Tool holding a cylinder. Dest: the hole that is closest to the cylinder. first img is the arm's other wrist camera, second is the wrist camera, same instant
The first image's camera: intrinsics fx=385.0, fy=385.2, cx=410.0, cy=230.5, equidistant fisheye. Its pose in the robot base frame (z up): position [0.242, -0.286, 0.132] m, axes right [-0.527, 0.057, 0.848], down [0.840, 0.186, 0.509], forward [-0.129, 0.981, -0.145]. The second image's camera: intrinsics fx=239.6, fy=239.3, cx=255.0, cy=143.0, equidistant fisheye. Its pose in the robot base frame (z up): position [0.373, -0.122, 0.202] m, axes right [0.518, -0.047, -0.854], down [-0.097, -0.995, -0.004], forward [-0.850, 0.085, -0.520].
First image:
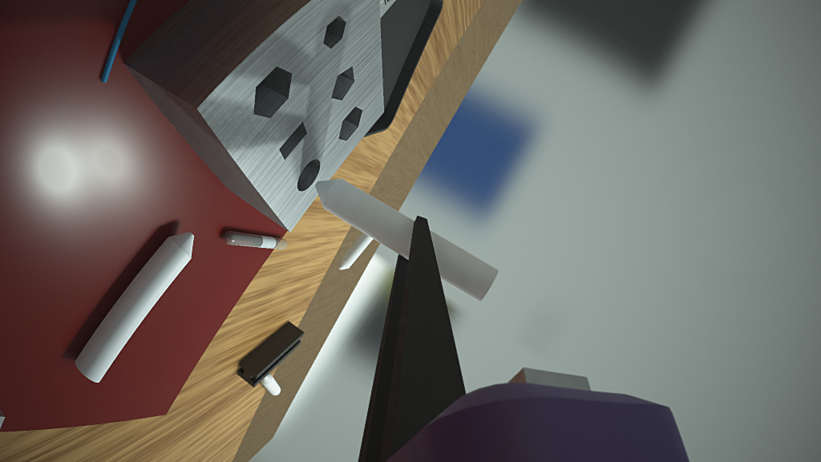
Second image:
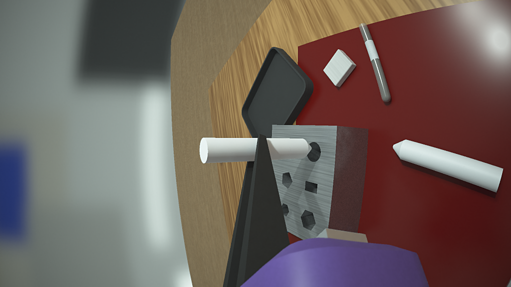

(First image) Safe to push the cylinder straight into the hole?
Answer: Not yet. Shift the cylinder 1.6 mm up in the image and 3.1 mm toward the camera. Then guide it straight in.
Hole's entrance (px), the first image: [309, 175]
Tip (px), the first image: [317, 184]
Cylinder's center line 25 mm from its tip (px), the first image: [358, 208]
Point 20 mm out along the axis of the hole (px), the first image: [341, 195]
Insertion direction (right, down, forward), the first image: [-0.85, -0.51, 0.15]
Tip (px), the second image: [310, 148]
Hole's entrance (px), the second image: [313, 152]
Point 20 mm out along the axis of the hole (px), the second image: [296, 152]
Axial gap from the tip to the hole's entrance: 5.0 mm
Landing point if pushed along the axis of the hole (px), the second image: [314, 148]
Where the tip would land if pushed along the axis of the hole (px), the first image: [309, 179]

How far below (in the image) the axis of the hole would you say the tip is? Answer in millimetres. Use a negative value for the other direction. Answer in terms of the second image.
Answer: -3.4

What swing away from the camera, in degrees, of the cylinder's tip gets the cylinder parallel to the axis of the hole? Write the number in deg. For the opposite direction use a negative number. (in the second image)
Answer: 0
